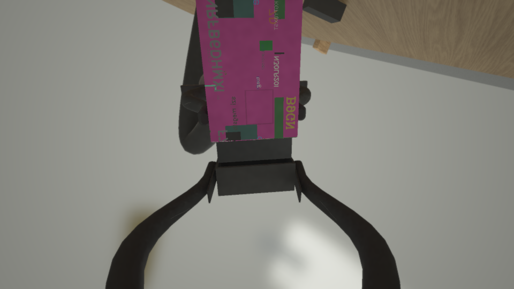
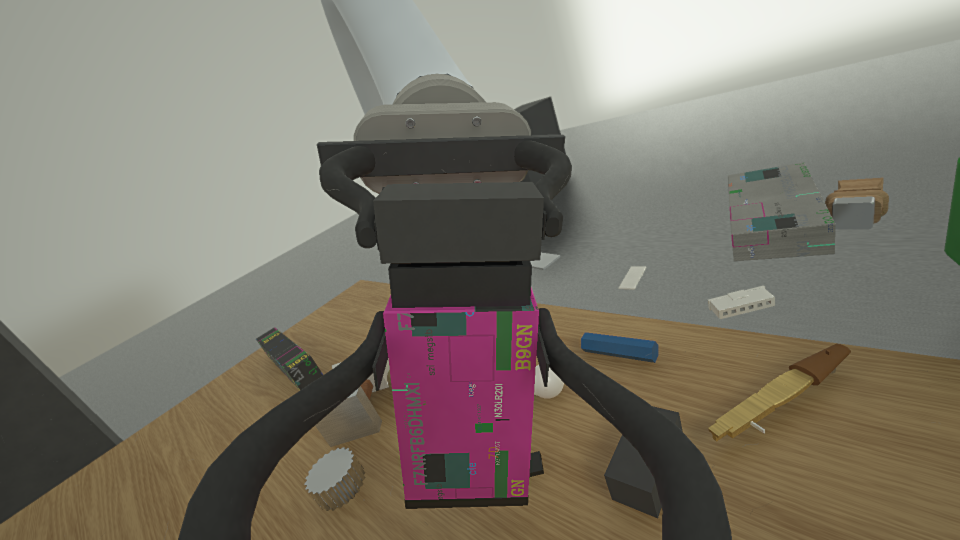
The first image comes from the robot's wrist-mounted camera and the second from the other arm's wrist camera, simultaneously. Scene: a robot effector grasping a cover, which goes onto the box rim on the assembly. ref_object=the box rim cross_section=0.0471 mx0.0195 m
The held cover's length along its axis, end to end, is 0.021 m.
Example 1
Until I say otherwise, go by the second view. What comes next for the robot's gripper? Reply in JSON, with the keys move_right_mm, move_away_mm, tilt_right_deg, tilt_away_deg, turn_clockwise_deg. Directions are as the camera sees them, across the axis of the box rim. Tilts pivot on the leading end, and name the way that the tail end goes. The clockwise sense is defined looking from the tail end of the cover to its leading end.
{"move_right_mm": -0.3, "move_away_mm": -0.1, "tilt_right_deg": 0, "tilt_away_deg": 0, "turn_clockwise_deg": 0}
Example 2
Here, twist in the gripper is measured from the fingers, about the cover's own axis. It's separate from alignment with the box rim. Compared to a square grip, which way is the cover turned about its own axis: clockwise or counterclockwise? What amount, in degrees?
clockwise, 6 degrees
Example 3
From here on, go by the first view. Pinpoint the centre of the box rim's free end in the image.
(254,154)
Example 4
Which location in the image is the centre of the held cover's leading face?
(254,158)
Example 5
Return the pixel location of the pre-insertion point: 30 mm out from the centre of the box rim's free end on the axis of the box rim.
(255,192)
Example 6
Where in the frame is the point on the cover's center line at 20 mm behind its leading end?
(255,183)
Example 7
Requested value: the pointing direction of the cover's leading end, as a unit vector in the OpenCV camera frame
[-0.02, -0.94, -0.35]
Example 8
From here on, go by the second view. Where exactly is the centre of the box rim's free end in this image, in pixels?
(460,256)
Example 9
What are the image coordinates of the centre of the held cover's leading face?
(461,249)
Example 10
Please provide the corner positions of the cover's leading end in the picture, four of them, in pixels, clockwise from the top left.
(393,239), (530,236), (540,260), (380,264)
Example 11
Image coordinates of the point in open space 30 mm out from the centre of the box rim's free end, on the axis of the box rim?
(458,169)
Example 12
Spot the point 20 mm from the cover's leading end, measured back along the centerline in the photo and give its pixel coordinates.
(459,192)
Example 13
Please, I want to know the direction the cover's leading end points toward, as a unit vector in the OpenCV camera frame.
[0.01, 0.92, 0.40]
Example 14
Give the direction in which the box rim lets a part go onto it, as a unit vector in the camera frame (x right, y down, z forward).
[0.01, 0.92, 0.40]
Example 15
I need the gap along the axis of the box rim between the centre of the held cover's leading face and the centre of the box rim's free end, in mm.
2.6 mm
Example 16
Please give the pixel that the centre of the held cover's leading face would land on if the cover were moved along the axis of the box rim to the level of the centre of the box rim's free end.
(461,256)
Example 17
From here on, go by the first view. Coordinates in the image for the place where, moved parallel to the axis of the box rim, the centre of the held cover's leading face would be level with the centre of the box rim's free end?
(254,154)
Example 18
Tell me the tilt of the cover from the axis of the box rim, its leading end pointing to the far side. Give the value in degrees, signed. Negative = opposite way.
0
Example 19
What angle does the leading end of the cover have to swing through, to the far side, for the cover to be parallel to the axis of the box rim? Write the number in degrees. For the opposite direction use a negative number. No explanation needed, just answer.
0
